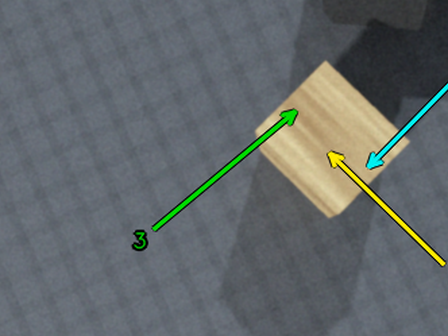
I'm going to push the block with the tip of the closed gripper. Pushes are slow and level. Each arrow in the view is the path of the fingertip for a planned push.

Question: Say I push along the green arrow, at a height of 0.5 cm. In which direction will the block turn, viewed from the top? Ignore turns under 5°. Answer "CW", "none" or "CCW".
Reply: CW

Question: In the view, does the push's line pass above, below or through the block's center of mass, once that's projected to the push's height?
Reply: Above it

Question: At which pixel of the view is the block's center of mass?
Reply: (327, 146)

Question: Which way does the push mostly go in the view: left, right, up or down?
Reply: right
